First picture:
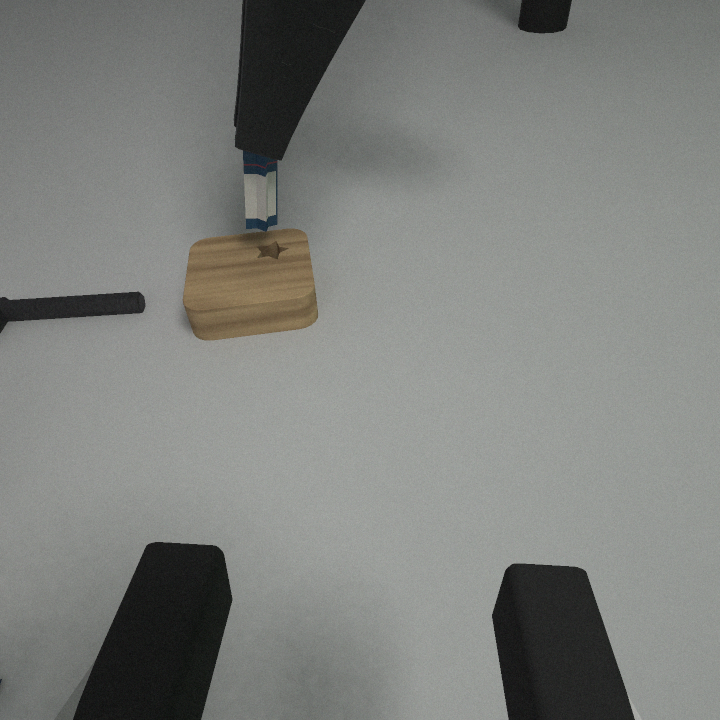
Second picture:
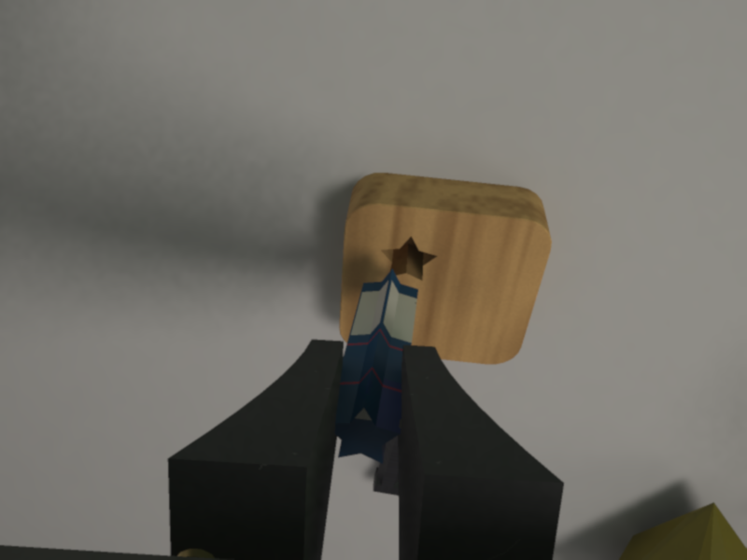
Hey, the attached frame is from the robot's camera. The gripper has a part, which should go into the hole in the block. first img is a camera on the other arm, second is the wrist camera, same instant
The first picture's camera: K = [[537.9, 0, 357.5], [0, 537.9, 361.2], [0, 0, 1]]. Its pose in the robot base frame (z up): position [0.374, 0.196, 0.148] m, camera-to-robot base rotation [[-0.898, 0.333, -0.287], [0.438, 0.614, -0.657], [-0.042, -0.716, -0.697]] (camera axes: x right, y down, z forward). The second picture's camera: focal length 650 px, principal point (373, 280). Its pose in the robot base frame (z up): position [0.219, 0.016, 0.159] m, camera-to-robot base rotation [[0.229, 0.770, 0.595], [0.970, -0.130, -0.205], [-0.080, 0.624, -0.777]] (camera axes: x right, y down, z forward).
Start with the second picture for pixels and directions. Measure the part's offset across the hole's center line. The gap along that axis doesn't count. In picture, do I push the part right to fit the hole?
Yes
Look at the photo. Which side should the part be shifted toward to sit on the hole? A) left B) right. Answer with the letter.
B
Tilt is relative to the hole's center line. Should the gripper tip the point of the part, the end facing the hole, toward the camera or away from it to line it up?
Toward the camera
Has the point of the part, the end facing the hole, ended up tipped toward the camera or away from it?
Away from it
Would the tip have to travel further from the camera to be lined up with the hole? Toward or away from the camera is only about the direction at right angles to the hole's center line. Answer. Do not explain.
no
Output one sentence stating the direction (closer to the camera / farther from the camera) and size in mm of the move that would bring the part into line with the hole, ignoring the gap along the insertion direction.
Move it 2.8 mm closer to the camera.
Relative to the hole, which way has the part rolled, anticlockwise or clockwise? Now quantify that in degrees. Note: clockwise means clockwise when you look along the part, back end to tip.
2 degrees anticlockwise
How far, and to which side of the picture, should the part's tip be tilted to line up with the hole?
3° to the left
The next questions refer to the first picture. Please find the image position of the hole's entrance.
(271, 250)
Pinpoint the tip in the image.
(260, 224)
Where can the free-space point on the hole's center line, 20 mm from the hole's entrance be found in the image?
(263, 210)
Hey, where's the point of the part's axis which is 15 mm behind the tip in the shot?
(259, 191)
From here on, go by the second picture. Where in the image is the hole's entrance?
(408, 260)
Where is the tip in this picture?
(390, 293)
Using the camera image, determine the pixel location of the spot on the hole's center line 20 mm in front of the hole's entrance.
(404, 308)
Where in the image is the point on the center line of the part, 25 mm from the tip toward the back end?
(379, 349)
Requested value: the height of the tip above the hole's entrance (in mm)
11.3
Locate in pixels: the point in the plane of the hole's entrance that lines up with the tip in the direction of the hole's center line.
(392, 267)
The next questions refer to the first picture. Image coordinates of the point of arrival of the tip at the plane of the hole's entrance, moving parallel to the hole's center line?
(264, 246)
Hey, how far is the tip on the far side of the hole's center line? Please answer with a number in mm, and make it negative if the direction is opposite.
4.1
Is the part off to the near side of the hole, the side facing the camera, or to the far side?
far
